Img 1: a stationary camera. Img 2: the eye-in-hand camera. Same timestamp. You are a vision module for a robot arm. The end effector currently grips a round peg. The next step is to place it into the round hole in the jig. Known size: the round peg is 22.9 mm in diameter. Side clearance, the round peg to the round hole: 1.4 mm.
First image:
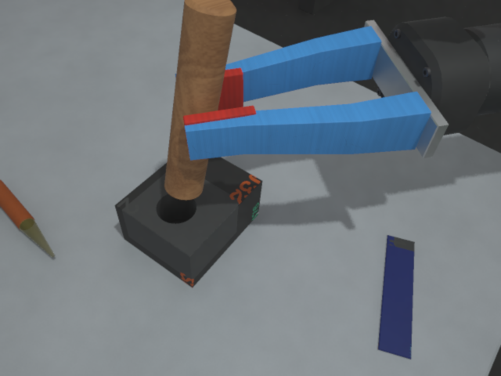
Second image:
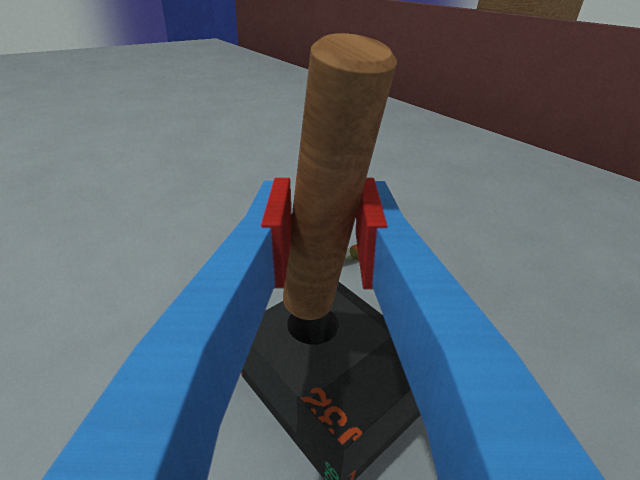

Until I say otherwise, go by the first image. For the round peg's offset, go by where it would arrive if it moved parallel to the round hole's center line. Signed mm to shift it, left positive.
5.3 mm
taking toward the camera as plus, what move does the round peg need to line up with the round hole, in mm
-2.7 mm
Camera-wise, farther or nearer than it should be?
Nearer
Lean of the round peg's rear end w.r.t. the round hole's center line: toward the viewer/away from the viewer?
Away
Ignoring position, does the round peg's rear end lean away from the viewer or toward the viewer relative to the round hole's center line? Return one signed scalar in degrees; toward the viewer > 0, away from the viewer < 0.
-6
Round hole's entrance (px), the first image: [176, 207]
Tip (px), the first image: [183, 188]
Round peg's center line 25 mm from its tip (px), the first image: [188, 156]
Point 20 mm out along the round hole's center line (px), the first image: [174, 187]
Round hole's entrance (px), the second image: [313, 323]
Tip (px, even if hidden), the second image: [307, 300]
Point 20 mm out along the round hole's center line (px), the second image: [314, 294]
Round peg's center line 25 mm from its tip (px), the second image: [314, 265]
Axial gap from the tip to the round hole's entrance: 20.8 mm
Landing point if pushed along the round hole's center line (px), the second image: [306, 331]
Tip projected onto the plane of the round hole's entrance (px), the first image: [185, 210]
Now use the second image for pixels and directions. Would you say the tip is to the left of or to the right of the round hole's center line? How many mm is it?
3.0 mm left
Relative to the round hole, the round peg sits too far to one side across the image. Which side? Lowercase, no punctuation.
left
